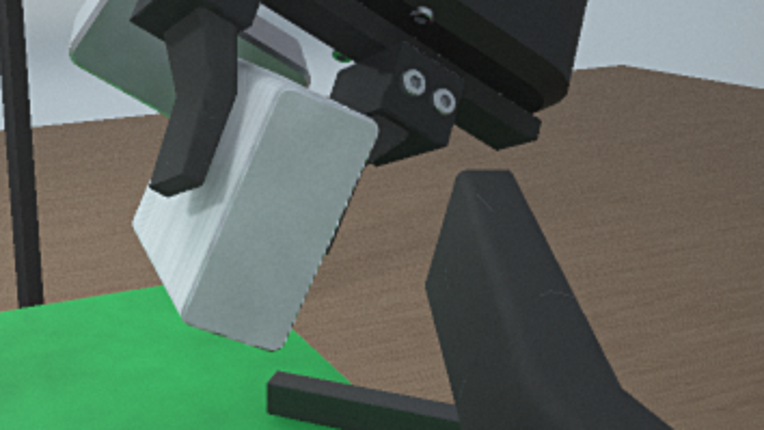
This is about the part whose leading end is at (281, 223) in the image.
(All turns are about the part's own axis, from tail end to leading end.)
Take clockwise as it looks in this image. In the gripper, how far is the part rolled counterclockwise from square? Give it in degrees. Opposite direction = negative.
8
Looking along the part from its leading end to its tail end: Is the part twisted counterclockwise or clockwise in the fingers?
counterclockwise
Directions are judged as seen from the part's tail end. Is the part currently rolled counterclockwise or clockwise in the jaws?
clockwise
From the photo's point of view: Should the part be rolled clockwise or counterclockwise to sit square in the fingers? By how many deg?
8° clockwise
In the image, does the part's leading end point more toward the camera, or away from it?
toward
